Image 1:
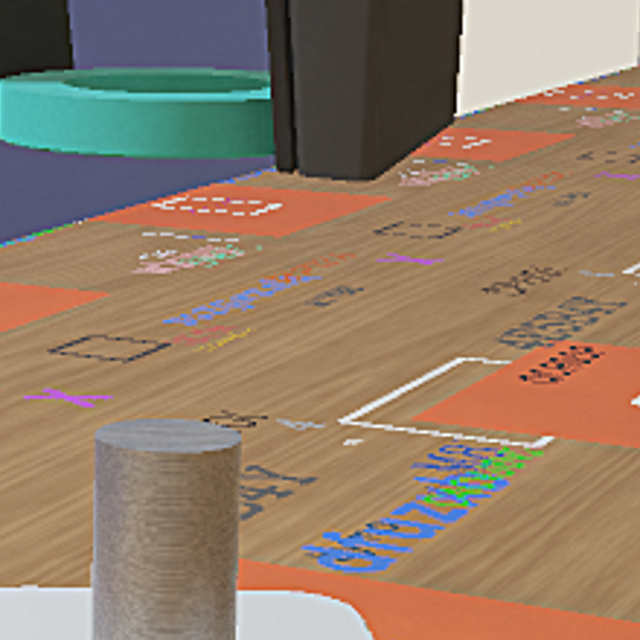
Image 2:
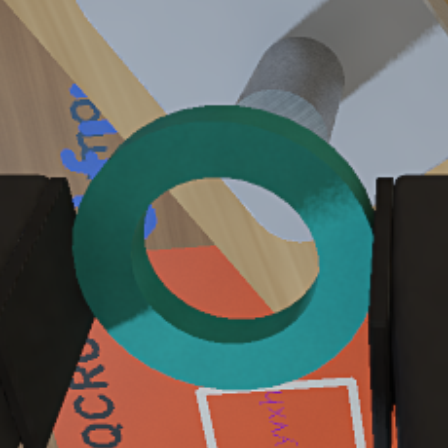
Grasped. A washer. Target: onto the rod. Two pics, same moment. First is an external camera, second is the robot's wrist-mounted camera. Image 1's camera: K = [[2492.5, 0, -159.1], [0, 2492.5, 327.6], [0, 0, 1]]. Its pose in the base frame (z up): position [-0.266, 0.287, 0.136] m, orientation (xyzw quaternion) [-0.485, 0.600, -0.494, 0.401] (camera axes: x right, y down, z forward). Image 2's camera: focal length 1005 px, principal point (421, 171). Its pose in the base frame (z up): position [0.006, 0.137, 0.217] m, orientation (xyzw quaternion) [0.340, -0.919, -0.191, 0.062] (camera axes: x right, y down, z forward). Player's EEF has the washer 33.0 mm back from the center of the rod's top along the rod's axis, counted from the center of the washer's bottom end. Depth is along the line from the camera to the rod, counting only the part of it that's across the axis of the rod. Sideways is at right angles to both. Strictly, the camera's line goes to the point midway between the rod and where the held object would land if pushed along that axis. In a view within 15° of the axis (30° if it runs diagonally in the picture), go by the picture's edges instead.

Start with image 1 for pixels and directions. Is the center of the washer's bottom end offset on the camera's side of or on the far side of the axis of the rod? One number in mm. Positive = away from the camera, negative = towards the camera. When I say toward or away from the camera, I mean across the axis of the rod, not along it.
-0.6
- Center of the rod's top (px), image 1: (167, 435)
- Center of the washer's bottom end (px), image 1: (167, 137)
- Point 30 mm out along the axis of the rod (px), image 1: (174, 165)
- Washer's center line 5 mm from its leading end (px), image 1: (168, 91)
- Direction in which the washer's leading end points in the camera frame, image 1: [0.00, 0.98, 0.19]
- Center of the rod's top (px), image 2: (276, 138)
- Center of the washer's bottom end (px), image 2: (234, 241)
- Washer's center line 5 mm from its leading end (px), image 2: (226, 260)
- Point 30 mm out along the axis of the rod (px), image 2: (241, 224)
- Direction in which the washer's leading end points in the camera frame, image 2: [0.02, -0.39, 0.92]
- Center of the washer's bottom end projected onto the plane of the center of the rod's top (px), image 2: (273, 144)
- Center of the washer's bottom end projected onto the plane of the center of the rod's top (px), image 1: (160, 436)
